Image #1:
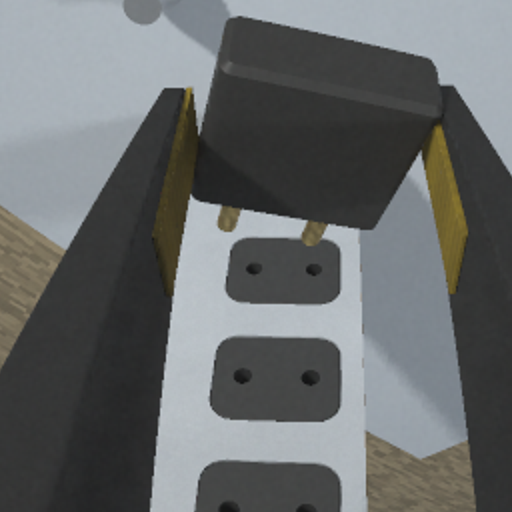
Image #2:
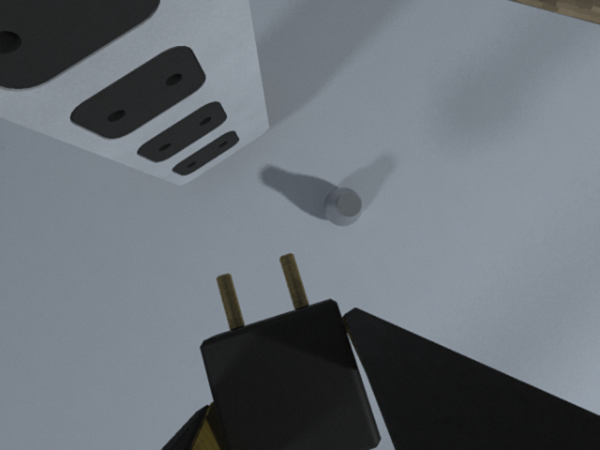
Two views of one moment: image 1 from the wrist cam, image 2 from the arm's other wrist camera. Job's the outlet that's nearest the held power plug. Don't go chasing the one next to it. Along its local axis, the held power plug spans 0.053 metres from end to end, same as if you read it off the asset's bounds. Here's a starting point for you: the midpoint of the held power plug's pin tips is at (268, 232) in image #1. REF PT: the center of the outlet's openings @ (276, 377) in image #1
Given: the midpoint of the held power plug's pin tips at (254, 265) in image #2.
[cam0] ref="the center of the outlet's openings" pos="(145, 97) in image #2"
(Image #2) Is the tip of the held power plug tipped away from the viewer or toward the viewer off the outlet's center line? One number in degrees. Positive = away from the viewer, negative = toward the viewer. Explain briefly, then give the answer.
If it were straight, the held power plug would be seen about 92° from end-on
It's seen about 84° from end-on
Its rear end leans 92 - 84 = 8° toward the viewer, so its tip points away from the viewer
Answer: 8

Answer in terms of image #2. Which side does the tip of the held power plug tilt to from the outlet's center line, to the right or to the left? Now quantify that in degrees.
17° right

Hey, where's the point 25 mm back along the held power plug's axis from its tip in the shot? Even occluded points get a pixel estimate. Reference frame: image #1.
(296, 162)

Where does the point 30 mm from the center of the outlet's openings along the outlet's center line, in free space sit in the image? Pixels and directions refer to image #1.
(271, 310)

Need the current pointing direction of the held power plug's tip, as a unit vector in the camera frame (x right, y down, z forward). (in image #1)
[-0.26, 0.63, 0.73]

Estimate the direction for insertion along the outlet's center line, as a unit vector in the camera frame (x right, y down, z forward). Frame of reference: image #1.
[0.01, 0.79, 0.61]

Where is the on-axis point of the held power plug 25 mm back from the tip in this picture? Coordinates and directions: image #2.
(279, 351)

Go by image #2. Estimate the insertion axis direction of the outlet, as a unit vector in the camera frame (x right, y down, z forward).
[-0.55, -0.84, -0.02]

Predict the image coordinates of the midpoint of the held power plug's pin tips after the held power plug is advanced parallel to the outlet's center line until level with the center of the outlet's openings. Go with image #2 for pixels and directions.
(145, 99)

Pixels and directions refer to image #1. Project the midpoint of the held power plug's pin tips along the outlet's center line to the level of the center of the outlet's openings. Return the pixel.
(278, 374)

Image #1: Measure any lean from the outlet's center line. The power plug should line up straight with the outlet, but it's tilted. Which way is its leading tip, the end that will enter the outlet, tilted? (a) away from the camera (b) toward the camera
a

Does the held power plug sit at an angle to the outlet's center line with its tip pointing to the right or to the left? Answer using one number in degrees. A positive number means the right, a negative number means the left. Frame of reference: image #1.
-14
